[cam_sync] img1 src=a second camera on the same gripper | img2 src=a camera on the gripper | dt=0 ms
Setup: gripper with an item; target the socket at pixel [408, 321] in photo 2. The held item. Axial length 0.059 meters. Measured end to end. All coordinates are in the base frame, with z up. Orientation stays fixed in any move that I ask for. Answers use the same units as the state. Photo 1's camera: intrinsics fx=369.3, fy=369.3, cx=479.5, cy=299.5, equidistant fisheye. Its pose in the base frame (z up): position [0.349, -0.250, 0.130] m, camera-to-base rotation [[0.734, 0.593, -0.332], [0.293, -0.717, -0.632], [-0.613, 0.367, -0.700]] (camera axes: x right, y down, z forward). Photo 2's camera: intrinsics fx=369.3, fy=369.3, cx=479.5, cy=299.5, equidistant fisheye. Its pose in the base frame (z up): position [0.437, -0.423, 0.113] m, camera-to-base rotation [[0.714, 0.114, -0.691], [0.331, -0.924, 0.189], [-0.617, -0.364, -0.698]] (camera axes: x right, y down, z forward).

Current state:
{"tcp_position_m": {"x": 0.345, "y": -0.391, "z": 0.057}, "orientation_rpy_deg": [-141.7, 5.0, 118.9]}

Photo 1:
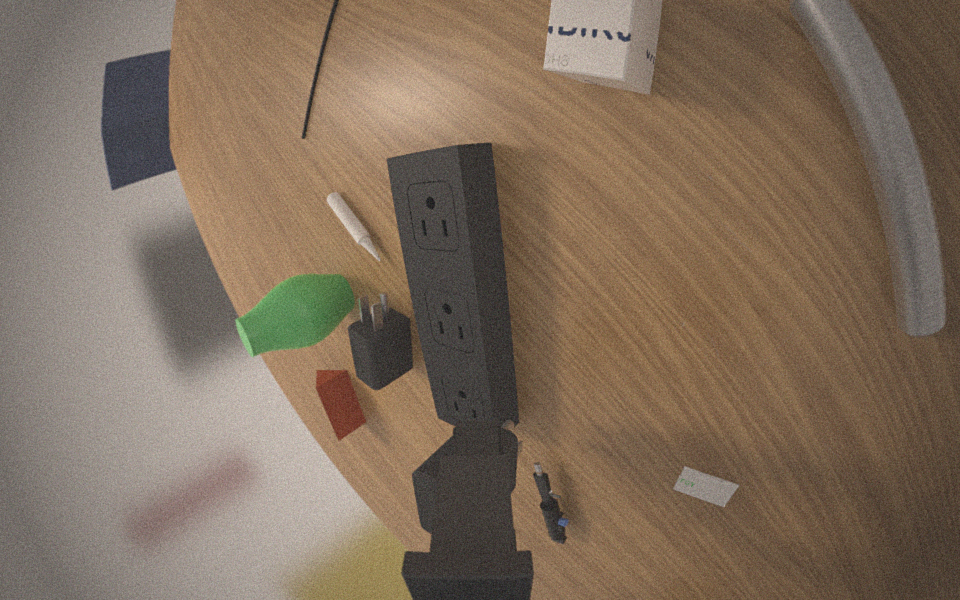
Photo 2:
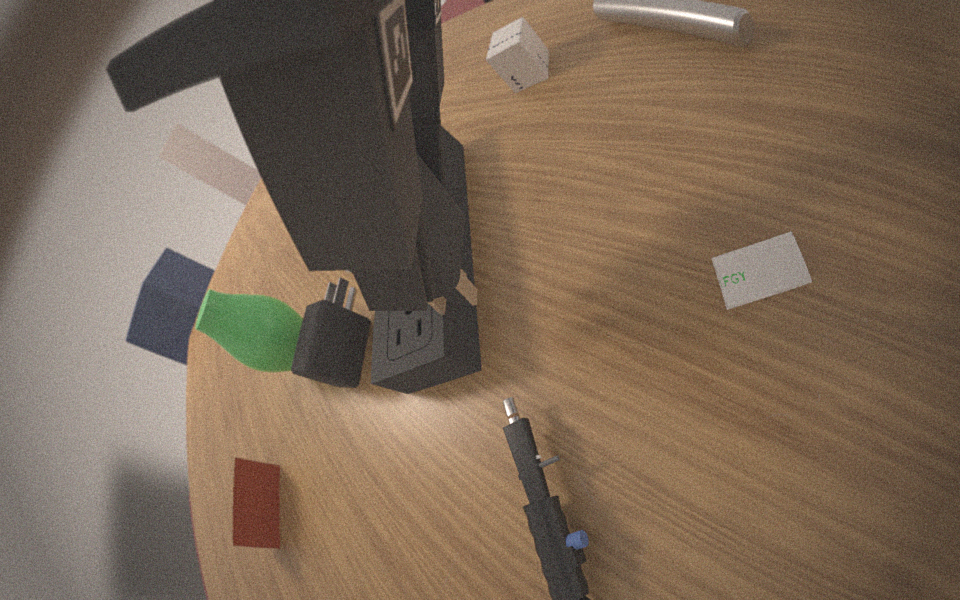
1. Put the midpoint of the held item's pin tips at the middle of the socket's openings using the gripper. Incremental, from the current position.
{"x": -0.029, "y": -0.014, "z": -0.005}
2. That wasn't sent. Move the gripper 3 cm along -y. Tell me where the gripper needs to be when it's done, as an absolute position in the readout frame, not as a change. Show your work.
Now at {"x": 0.345, "y": -0.391, "z": 0.057}
Move by {"x": 0.000, "y": -0.030, "z": 0.000}
x: 0.345 + 0.000 = 0.345
y: -0.391 - 0.030 = -0.421
z: 0.057 + 0.000 = 0.057
Answer: {"x": 0.345, "y": -0.421, "z": 0.057}
